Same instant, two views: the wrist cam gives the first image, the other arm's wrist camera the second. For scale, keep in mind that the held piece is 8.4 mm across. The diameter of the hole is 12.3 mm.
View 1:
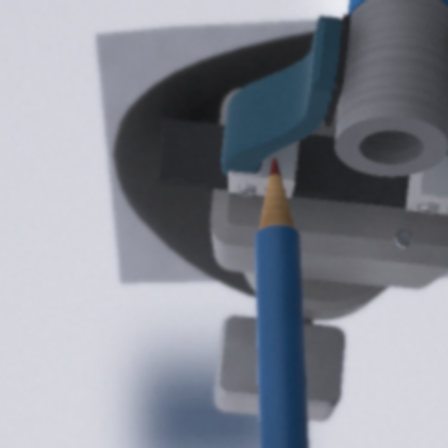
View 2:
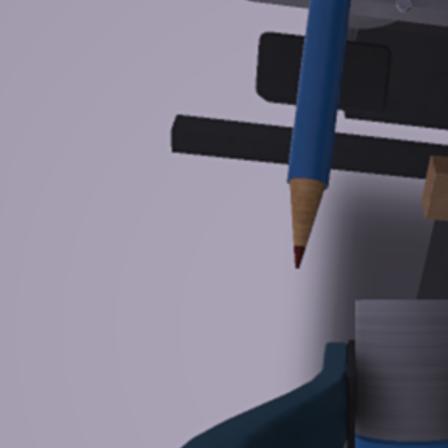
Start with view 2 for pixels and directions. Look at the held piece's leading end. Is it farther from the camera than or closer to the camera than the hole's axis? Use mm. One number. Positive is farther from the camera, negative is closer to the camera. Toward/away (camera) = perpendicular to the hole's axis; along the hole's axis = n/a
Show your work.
View 2: leading end at (297, 268), hole at (410, 300)
View 1: leading end at (274, 159), hole at (391, 148)
Let g be the gap along the axis, d the offset away from view 2's camera, and s the offset to the right in view 2
s ≈ -22.1 mm
In view 2 it looks 6.3 mm out along the axis: 1.0 g = 6.3
In view 1 it looks 2.5 mm out along the axis: 0.86 g - 0.5 d + 0.07 s = 2.5
Solving: g = 6.3 mm, d = 2.7 mm
Answer: 2.7

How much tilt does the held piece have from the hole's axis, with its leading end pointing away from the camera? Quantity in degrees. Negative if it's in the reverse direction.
-8

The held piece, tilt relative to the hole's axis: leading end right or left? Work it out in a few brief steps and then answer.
Leading end at (297, 268)
50 mm back along its center line: (327, 27)
If it were straight, that would be at (295, 9)
The difference has a component of 29.3 px right
At about 5.05 px/mm, that's 29.3 / 5.05 = 5.8 mm
Its back end leans asin(5.8 / 50) = 7° that way, so its leading end points left
Answer: left
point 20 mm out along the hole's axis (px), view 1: (383, 245)
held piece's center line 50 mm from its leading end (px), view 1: (282, 404)
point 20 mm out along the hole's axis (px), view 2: (410, 195)
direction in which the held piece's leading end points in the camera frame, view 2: [-0.11, 0.99, -0.11]
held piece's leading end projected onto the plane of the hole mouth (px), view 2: (297, 300)
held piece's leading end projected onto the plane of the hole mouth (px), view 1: (277, 129)
